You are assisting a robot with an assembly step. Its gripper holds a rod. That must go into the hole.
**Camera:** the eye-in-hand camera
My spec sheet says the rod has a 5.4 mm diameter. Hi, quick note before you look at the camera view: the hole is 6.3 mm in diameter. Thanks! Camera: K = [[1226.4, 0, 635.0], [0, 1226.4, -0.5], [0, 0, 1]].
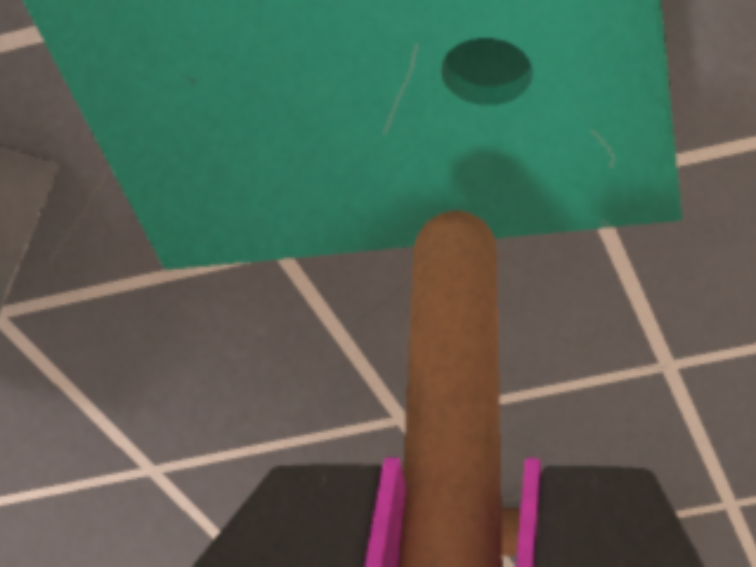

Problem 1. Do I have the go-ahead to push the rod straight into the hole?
Not yet. Tilt the rod's back end 3° to the left, pivoting on its tip. Shift the rod 1.3 mm to the right and 7.1 mm toward the viewer. Then guide it straight in.

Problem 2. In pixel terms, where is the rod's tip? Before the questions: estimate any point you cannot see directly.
(455, 221)

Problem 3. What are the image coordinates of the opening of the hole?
(487, 72)

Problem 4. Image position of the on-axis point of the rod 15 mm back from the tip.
(452, 419)

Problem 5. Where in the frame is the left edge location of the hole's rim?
(441, 69)

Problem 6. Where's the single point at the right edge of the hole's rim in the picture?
(532, 75)

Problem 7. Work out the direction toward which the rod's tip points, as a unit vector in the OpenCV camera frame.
[-0.10, -0.62, 0.77]

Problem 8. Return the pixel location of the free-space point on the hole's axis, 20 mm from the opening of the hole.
(469, 313)

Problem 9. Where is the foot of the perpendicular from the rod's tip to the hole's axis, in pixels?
(481, 149)

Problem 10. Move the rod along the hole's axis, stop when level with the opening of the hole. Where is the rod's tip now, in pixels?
(462, 143)
